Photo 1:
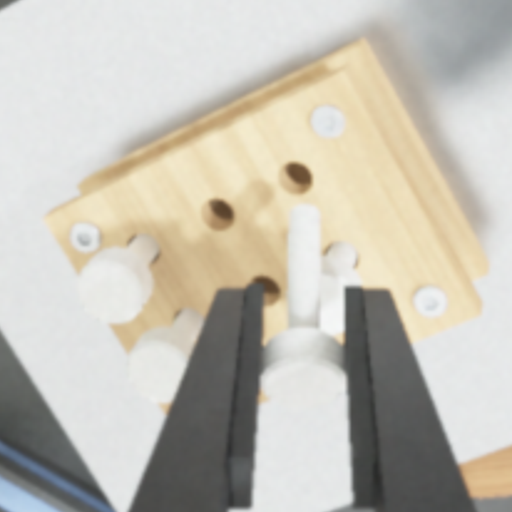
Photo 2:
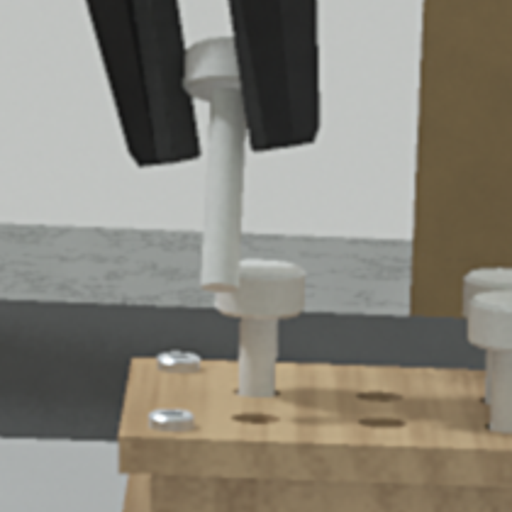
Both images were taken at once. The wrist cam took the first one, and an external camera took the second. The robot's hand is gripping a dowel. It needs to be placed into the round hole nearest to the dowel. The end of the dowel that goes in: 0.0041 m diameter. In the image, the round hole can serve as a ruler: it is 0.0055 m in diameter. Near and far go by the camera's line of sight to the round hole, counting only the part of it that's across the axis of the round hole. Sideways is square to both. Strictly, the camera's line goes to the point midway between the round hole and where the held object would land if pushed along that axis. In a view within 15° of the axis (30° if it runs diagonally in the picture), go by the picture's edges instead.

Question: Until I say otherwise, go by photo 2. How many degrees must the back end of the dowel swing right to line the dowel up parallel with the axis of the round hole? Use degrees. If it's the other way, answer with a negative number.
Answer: -1
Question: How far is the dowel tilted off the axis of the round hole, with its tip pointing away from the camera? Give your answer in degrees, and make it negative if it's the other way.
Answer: -25
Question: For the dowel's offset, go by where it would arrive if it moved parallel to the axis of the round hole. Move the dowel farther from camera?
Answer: No
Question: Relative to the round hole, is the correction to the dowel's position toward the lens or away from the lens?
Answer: Toward the lens
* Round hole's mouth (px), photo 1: [295, 178]
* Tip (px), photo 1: [304, 215]
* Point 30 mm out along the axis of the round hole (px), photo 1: [240, 272]
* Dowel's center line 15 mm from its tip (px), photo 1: [303, 303]
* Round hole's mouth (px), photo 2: [255, 418]
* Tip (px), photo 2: [219, 287]
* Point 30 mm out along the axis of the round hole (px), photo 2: [265, 148]
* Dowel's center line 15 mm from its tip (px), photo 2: [226, 156]
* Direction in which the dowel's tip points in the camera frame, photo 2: [-0.05, 0.98, -0.21]
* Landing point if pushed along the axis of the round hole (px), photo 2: [215, 414]
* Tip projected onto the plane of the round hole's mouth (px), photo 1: [326, 175]
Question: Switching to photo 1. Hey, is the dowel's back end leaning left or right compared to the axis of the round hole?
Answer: Right
